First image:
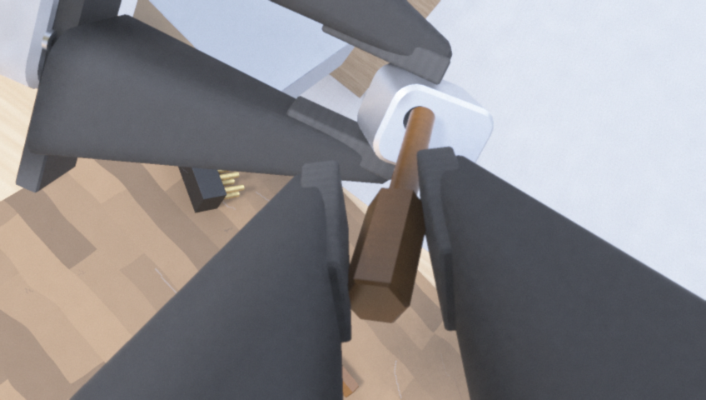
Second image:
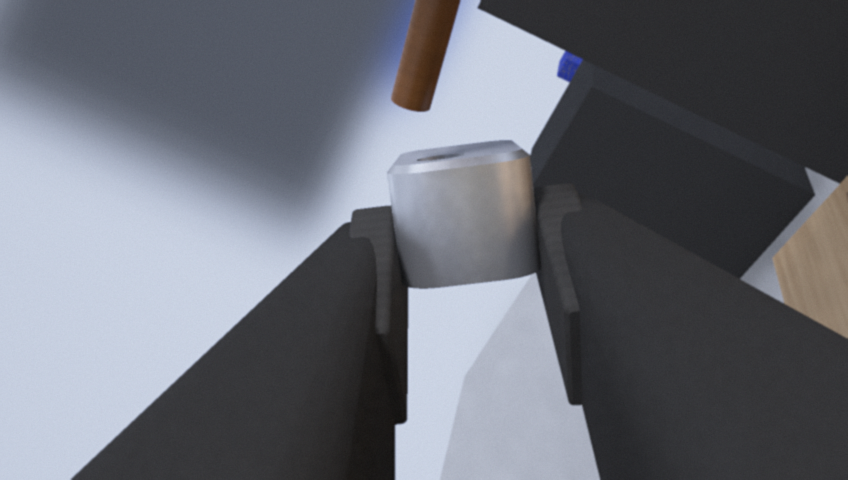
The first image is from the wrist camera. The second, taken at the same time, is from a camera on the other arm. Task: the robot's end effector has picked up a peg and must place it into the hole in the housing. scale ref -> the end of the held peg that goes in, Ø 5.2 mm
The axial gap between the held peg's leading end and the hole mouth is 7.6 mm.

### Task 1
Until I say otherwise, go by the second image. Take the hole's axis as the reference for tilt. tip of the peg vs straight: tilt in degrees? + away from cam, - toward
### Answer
+21°
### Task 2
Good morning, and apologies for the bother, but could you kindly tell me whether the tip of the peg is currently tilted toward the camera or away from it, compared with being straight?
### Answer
Away
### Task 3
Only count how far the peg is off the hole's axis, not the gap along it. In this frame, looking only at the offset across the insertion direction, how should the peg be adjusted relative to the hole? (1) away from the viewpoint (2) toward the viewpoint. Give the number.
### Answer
1
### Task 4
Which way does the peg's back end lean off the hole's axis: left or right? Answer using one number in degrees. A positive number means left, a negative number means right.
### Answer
-22
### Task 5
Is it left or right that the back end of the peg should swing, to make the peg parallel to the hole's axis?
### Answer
Left
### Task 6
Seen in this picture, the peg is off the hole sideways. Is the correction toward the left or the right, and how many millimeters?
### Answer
Toward the right, 3.0 mm
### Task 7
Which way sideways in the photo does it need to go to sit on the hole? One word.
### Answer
right
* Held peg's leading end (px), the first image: (422, 117)
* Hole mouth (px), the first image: (417, 120)
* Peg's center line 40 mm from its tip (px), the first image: (384, 262)
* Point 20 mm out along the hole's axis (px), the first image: (450, 160)
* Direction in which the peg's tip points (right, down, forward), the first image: [0.23, -0.66, 0.71]
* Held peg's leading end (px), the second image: (410, 103)
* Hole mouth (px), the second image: (440, 157)
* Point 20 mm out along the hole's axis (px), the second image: (421, 2)
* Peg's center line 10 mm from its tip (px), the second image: (430, 27)
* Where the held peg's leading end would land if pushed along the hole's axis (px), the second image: (418, 162)
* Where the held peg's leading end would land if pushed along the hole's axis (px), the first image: (411, 103)
